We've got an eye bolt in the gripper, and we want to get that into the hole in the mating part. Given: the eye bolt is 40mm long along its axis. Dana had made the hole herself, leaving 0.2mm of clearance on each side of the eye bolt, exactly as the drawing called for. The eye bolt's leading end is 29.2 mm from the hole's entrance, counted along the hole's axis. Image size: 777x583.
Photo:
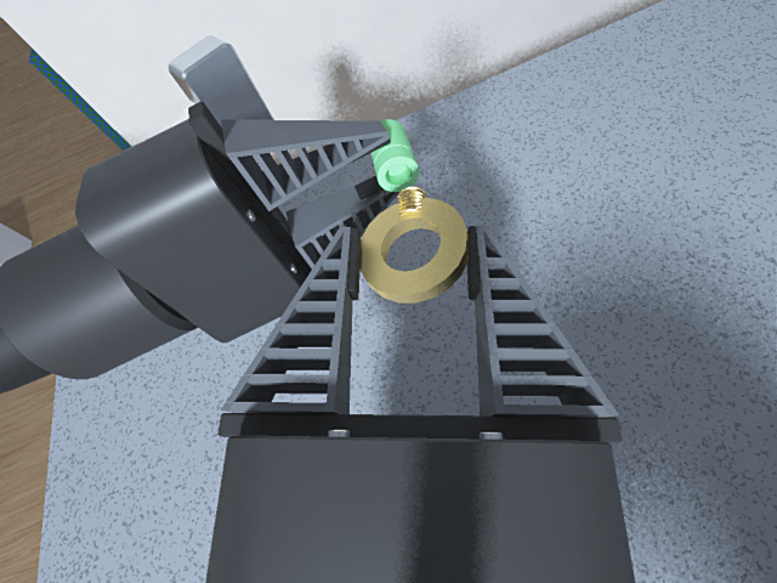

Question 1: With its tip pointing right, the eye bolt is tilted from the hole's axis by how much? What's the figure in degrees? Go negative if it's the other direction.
14
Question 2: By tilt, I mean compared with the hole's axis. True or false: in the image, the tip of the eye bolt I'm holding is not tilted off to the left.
True
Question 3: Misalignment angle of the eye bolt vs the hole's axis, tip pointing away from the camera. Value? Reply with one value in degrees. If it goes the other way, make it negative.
-6
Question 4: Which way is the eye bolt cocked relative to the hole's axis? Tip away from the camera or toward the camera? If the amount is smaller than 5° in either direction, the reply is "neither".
toward
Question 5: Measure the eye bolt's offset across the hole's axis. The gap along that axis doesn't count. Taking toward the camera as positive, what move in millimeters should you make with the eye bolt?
-13.3 mm
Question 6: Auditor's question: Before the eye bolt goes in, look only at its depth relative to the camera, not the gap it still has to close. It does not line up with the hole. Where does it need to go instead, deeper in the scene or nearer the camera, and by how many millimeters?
Deeper in the scene, 13.3 mm
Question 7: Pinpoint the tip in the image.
(412, 195)
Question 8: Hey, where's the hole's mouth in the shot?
(398, 175)
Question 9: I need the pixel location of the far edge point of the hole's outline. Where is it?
(401, 185)
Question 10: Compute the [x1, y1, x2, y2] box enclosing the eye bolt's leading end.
[398, 186, 426, 204]
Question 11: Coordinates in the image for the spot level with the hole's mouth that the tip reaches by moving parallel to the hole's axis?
(396, 147)
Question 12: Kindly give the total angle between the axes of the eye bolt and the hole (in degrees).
15°
